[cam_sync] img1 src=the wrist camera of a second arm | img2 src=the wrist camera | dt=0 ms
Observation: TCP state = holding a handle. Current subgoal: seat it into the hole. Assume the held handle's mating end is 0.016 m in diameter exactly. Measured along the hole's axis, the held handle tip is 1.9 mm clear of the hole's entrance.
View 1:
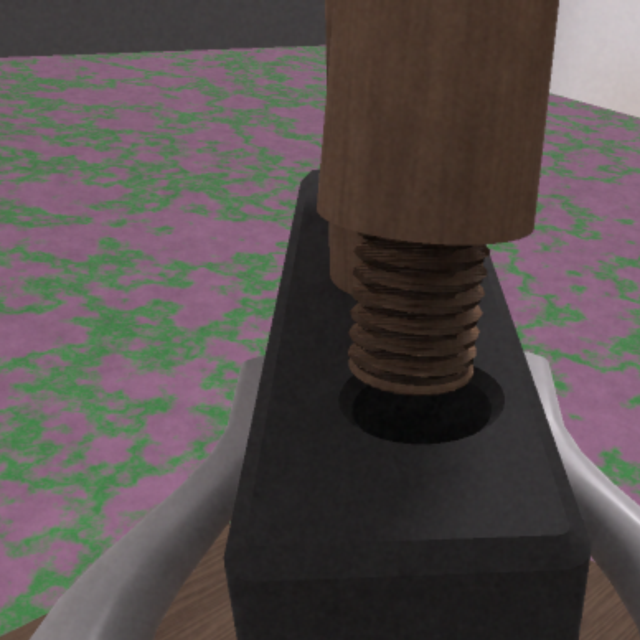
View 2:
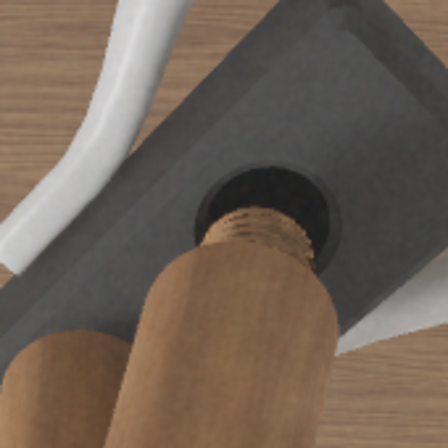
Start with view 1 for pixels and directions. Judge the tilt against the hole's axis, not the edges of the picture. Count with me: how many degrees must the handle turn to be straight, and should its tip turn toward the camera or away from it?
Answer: 7 degrees, away from the camera.

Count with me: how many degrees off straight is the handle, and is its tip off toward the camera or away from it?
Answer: 7 degrees, toward the camera.

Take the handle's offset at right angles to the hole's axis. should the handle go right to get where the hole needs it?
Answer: yes

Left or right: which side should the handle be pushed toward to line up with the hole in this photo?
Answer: right

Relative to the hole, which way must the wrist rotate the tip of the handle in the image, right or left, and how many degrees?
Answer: Right, 6 degrees

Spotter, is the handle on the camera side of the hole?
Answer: No

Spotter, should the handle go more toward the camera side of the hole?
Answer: Yes
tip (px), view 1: (410, 370)
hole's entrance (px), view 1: (421, 396)
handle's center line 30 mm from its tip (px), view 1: (434, 119)
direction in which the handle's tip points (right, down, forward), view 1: [-0.08, 0.91, 0.42]
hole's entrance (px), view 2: (267, 230)
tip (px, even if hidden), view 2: (258, 257)
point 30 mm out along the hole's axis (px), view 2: (278, 344)
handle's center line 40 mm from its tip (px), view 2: (216, 423)
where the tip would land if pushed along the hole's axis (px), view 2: (257, 251)
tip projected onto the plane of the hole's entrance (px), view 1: (410, 383)

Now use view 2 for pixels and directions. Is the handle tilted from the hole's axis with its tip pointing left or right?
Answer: right
